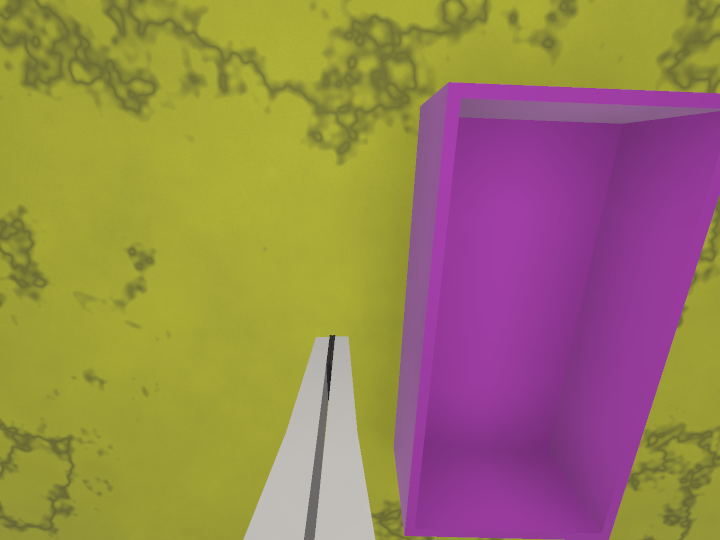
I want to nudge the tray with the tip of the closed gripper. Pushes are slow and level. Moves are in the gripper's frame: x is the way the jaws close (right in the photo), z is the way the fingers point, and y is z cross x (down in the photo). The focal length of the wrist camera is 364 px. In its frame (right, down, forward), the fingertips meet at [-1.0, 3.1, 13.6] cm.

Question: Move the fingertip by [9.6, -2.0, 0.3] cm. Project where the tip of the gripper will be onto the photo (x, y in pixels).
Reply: [598, 300]

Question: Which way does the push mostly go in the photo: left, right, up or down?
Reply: right

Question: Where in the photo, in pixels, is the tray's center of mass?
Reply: [509, 320]

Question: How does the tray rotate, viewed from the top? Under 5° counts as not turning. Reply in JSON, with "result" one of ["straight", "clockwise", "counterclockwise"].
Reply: {"result": "clockwise"}

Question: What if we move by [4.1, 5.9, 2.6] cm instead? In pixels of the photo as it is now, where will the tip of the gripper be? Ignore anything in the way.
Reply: [420, 412]

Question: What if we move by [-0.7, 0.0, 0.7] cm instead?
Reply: [315, 341]

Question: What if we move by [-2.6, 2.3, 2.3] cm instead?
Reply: [282, 360]

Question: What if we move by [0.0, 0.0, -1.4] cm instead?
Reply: [330, 376]

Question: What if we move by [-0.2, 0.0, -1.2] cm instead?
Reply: [325, 373]

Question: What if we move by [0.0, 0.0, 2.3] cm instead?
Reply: [336, 318]

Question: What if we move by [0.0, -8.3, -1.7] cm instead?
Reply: [315, 113]

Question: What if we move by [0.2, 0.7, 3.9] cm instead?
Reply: [343, 312]
